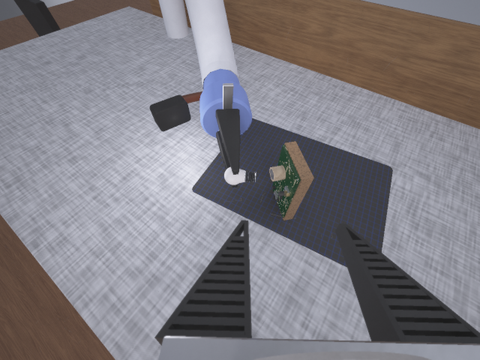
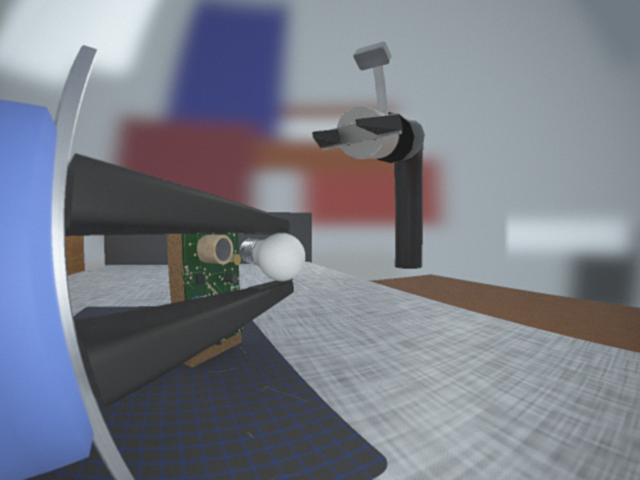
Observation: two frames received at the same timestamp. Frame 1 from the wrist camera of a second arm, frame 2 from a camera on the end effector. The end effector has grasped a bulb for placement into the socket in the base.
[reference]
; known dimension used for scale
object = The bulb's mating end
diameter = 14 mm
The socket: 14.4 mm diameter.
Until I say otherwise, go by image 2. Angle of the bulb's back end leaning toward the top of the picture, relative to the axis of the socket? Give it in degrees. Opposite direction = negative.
-5
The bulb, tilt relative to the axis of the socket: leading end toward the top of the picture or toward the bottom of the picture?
Up
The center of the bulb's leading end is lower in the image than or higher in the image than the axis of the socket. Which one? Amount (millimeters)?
0.0 mm
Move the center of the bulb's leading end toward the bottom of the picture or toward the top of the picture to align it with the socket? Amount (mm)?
0.0 mm
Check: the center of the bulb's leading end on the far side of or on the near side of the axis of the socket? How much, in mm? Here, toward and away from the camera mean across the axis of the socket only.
0.0 mm
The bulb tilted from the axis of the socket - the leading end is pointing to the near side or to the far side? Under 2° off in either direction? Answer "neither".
Far side
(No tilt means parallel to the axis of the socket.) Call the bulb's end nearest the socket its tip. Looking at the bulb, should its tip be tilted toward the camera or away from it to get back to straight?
toward
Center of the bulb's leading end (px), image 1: (256, 177)
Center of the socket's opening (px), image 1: (271, 174)
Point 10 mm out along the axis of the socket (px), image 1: (264, 175)
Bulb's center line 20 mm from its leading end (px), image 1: (240, 176)
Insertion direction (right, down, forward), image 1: [0.98, -0.17, 0.13]
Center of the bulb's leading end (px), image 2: (248, 250)
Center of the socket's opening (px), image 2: (223, 249)
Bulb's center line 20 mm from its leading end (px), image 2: (270, 254)
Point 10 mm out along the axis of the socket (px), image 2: (235, 250)
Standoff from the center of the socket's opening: 20.3 mm
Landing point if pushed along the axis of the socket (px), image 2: (223, 249)
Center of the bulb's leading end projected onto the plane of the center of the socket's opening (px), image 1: (271, 174)
